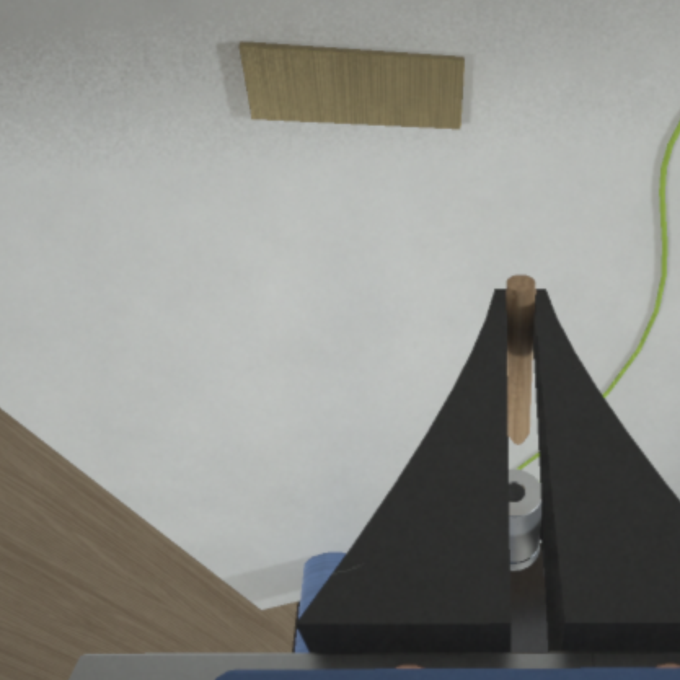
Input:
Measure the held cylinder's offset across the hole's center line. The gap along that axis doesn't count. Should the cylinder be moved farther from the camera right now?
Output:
No
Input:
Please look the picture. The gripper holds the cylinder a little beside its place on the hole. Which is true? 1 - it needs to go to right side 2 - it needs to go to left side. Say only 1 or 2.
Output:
2
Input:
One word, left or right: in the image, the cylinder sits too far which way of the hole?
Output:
right
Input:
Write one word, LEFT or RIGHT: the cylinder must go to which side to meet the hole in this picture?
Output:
LEFT
